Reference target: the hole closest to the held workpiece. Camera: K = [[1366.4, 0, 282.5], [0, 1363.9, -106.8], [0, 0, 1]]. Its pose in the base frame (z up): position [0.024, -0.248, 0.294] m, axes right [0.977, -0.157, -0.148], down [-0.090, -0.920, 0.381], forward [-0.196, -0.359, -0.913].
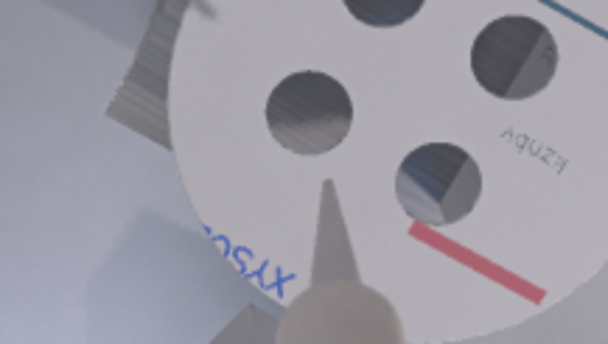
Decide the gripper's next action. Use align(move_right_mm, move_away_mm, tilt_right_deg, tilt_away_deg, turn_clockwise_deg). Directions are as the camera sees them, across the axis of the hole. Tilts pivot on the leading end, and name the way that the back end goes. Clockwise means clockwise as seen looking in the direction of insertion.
align(-2.2, -1.7, 0, 0, 0)
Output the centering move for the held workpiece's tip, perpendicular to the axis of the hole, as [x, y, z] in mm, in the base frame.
[-2.1, 1.8, 0.0]
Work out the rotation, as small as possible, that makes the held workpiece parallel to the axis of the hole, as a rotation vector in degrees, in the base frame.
[0, 0, 0]
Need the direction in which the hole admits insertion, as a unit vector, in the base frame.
[-0.18, -0.24, -0.95]
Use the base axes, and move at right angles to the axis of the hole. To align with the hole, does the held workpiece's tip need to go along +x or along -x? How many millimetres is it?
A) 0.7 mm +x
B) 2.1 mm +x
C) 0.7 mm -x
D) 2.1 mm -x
D
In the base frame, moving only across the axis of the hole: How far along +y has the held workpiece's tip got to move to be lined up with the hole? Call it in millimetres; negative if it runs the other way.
1.8
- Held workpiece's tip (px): [328, 183]
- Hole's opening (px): [309, 113]
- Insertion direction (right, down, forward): [0.00, -0.13, 0.99]
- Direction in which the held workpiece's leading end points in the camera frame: [0.01, -0.13, 0.99]
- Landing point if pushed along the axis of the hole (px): [322, 121]
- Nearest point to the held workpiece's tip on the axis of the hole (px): [313, 174]
